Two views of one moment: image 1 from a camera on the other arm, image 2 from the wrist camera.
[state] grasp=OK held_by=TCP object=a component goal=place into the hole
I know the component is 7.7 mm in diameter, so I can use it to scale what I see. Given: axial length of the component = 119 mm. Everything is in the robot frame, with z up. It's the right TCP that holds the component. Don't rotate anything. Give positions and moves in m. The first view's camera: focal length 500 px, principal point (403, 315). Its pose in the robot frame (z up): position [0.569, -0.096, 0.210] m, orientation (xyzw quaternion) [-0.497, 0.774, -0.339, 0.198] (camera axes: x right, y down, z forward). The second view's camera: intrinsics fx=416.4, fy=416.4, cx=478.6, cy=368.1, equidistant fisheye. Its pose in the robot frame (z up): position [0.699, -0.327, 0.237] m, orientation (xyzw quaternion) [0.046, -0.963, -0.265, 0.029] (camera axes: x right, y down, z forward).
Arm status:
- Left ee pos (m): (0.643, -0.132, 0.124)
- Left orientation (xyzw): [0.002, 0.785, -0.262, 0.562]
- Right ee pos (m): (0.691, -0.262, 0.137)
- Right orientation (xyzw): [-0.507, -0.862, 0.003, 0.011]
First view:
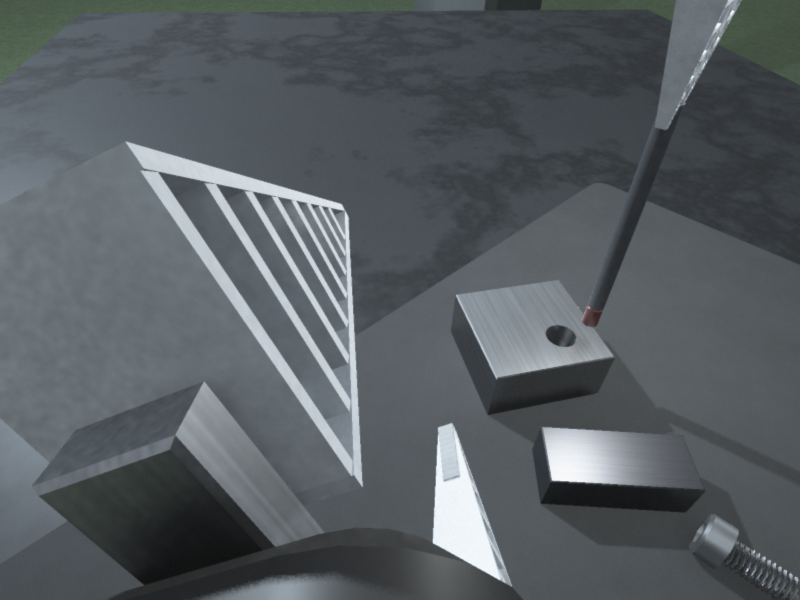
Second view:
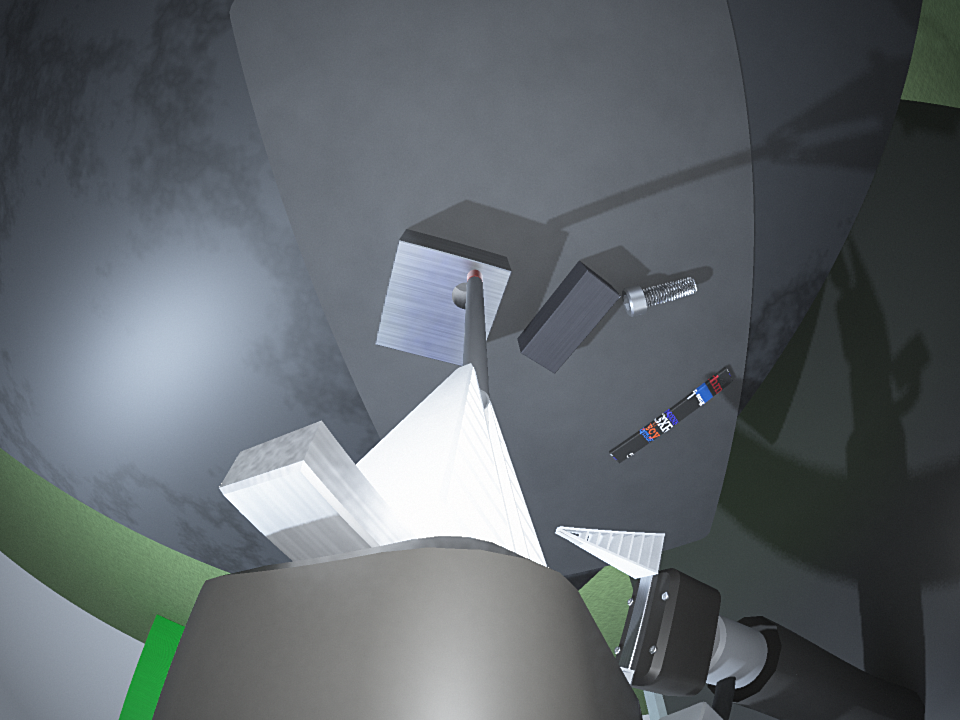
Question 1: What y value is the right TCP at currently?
-0.262 m

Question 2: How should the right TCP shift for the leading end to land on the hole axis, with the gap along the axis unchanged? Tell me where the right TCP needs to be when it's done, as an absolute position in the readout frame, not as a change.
(0.694, -0.249, 0.137)
